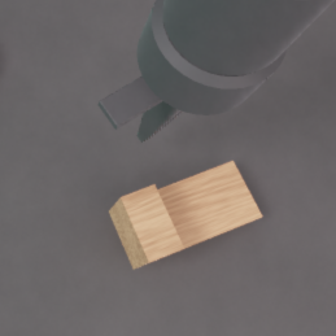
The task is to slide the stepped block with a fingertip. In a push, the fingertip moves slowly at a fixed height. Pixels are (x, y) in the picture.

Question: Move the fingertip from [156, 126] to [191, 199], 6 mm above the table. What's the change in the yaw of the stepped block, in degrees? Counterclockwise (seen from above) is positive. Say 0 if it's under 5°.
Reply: -19

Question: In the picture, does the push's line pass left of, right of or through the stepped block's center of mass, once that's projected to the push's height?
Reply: Right of it

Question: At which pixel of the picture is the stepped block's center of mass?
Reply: [172, 218]

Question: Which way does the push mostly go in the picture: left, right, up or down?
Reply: down
